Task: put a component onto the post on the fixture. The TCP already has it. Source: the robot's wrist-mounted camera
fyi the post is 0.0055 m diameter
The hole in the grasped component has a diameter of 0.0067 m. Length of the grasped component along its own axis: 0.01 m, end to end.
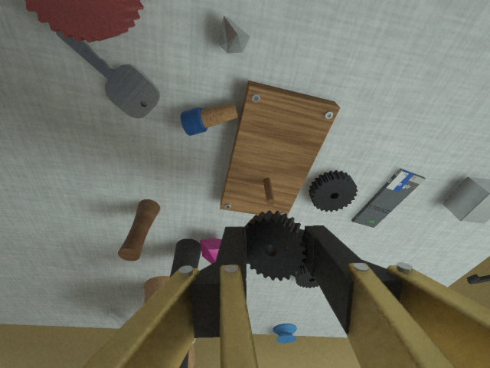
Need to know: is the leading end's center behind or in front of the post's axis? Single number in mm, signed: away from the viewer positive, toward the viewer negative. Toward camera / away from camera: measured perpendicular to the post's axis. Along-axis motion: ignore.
-1
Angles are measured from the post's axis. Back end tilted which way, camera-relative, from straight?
Toward the camera.
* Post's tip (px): (270, 202)
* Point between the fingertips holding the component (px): (274, 243)
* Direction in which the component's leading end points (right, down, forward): [0.38, -0.29, 0.88]
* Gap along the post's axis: 32 mm
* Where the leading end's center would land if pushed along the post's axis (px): (269, 201)
